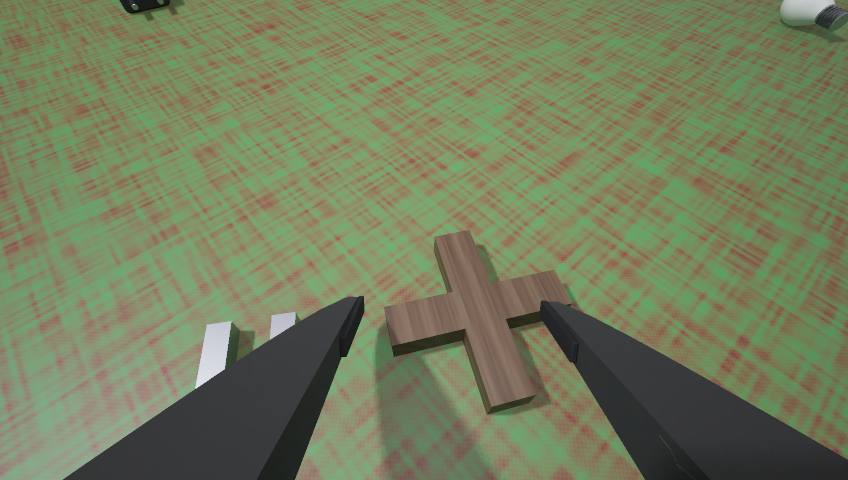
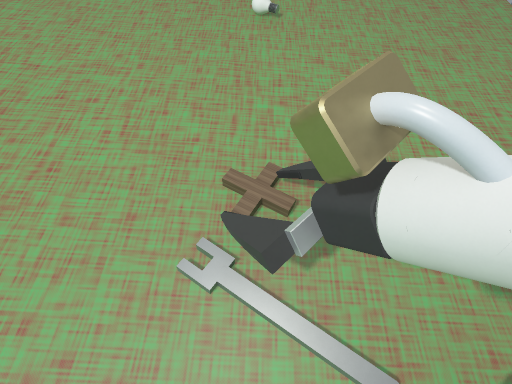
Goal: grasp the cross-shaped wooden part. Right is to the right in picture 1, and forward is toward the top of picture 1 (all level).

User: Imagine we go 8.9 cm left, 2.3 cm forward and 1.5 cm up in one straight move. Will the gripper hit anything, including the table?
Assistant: No.
